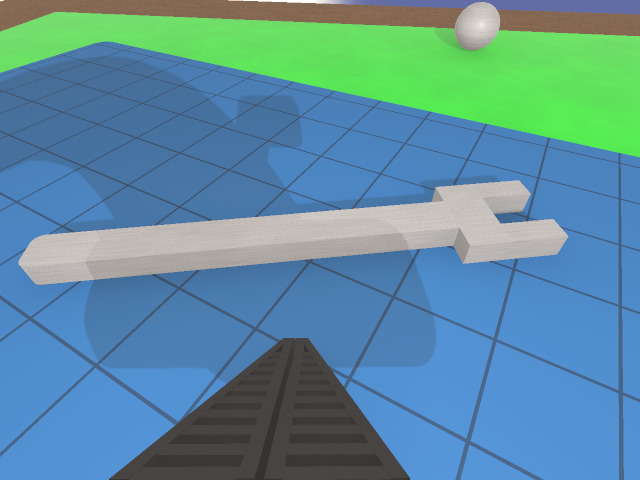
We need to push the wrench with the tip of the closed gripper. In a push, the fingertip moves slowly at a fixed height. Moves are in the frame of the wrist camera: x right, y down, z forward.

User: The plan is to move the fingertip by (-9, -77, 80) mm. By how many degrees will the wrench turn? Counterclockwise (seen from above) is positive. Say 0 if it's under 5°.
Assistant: -32
